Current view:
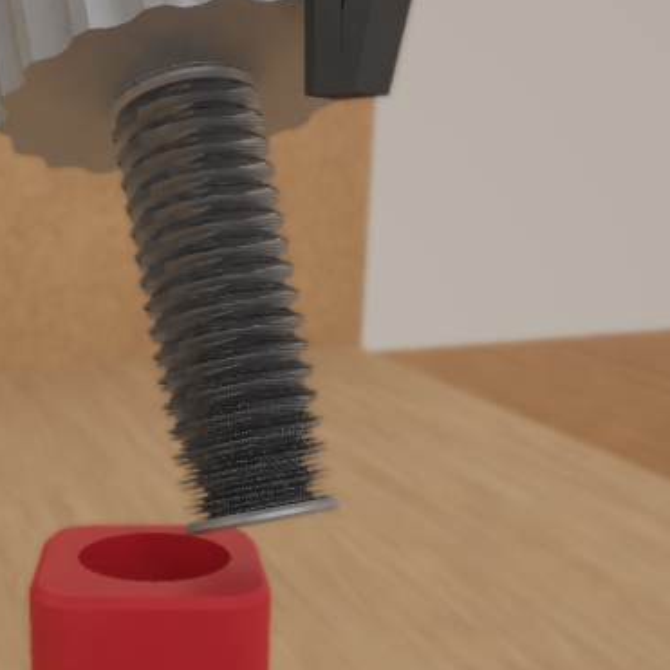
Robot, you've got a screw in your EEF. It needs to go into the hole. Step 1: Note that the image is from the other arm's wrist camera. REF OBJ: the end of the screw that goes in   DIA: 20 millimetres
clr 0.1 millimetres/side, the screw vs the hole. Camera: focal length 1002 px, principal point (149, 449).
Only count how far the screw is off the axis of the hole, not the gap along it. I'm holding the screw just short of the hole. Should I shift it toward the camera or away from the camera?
I should shift it away from the camera.

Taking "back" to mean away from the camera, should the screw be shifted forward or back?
back

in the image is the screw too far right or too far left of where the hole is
too far right

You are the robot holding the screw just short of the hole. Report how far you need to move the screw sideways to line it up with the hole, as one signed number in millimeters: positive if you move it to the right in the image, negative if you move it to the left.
-13.8 mm

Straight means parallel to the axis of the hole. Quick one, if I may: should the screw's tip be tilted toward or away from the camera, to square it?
Away

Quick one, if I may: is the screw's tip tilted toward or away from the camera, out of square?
Toward

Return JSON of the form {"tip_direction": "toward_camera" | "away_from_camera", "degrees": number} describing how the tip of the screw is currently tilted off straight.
{"tip_direction": "toward_camera", "degrees": 17}

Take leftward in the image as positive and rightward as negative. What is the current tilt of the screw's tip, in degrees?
-11°
